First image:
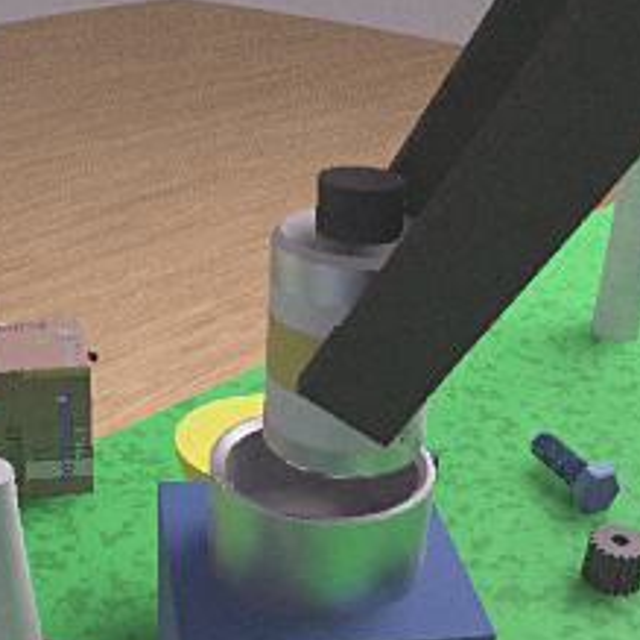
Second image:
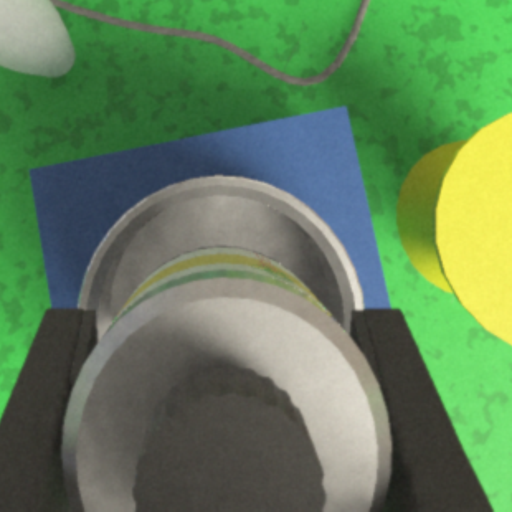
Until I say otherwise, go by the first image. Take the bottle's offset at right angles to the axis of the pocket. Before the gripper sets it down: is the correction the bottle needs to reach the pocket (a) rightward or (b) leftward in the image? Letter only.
b
